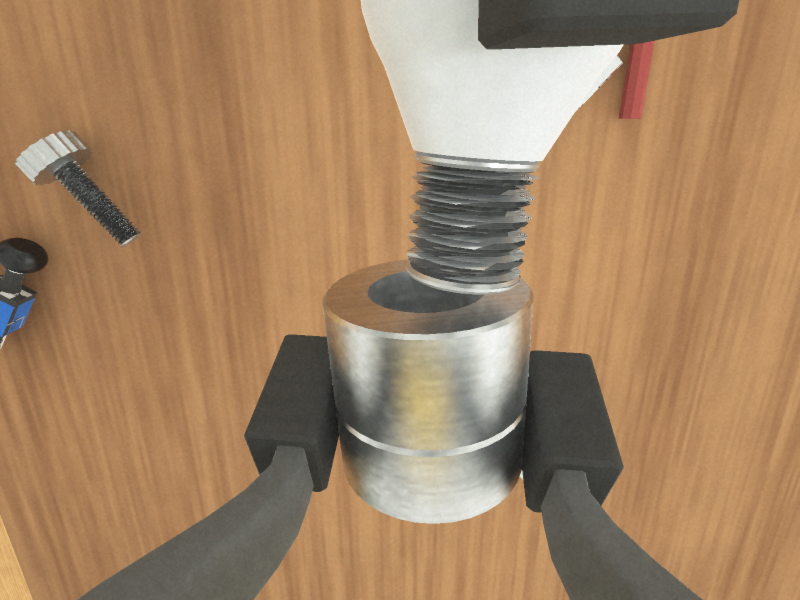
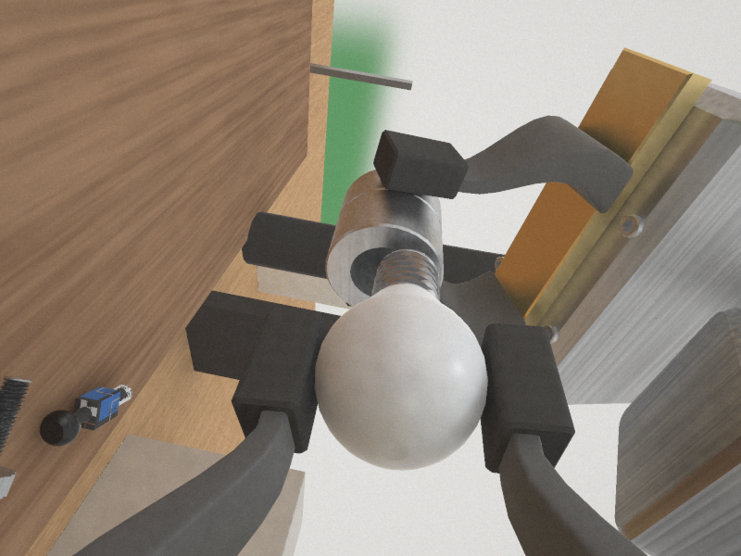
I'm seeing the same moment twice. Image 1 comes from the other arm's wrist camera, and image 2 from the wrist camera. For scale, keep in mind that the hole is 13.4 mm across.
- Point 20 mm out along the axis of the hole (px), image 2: [373, 353]
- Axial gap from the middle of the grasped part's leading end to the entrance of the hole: 3 mm
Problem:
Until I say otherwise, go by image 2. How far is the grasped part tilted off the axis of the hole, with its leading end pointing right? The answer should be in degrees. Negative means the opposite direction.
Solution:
+0.7
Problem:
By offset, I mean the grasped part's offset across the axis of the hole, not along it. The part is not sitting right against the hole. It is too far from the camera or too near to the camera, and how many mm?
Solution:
Too near to the camera, by 3 mm.
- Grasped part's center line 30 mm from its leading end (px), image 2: [398, 399]
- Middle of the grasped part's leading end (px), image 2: [407, 274]
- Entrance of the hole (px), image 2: [383, 274]
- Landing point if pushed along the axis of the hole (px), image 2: [407, 265]
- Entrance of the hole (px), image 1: [426, 288]
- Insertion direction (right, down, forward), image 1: [0.05, 0.92, 0.39]
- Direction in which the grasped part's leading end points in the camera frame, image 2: [0.11, -0.55, 0.83]
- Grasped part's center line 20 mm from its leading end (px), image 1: [488, 59]
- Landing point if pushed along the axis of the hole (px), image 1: [461, 301]
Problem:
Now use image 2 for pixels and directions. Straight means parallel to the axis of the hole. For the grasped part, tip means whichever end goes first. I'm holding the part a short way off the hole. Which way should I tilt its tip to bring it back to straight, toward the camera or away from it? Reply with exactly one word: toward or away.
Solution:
toward
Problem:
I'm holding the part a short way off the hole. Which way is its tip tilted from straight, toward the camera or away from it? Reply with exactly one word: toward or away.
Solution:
away
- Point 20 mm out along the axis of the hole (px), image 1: [420, 97]
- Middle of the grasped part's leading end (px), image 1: [461, 275]
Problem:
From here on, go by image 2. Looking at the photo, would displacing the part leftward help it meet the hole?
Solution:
Yes
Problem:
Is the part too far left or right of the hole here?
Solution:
right
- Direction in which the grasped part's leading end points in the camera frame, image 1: [-0.07, 0.93, 0.36]
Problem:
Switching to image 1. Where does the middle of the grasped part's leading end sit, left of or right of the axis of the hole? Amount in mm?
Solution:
Right, 4 mm
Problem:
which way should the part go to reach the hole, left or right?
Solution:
left
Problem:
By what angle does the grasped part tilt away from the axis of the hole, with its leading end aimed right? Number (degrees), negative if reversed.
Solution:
-6.8
